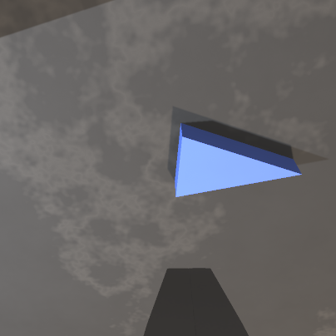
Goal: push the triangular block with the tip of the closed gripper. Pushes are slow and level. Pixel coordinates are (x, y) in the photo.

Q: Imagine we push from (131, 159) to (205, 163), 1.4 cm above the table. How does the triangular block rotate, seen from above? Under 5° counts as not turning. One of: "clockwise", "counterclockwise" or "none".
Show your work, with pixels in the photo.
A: In the photo, it goes mostly right.
The center of mass is at (218, 162).
The push's line passes through the center of mass.
Pushing right, through the center of mass, slides it with almost no turn.
Answer: none
